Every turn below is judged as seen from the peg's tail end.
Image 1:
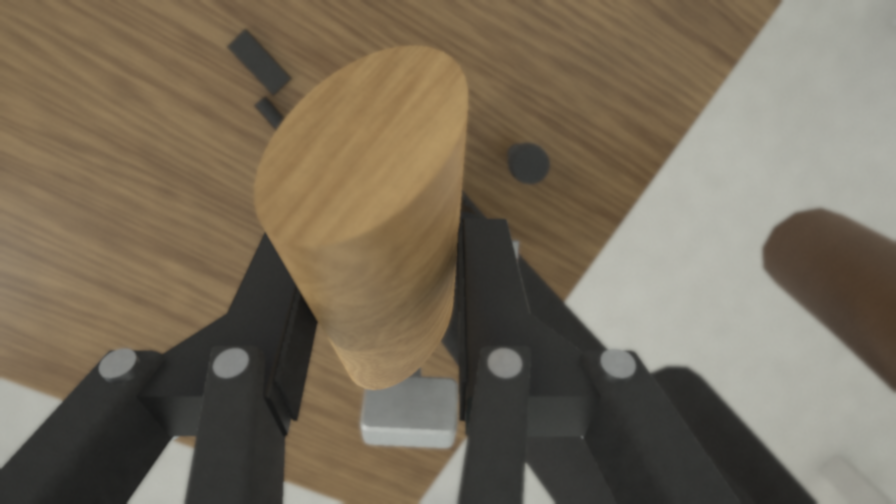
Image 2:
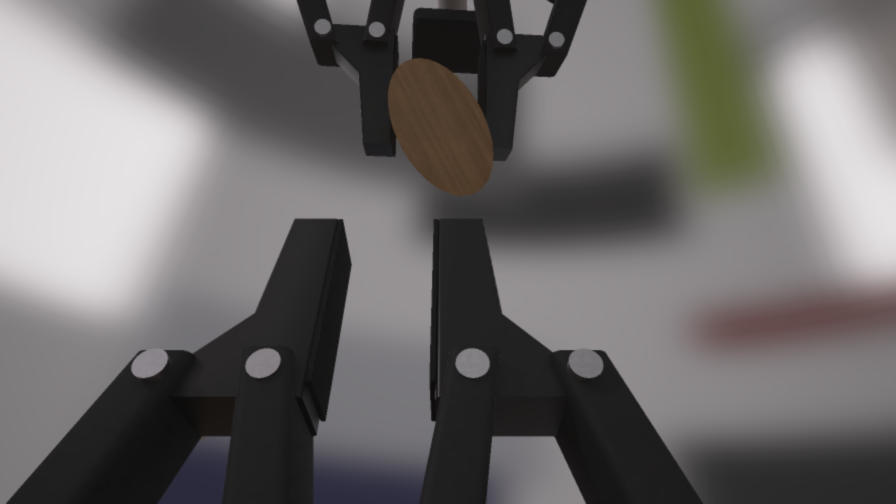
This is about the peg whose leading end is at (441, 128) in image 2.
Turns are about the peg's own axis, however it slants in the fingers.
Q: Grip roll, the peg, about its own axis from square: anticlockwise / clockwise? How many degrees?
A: Clockwise, 32°
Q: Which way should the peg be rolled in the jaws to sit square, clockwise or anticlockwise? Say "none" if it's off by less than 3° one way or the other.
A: Anticlockwise
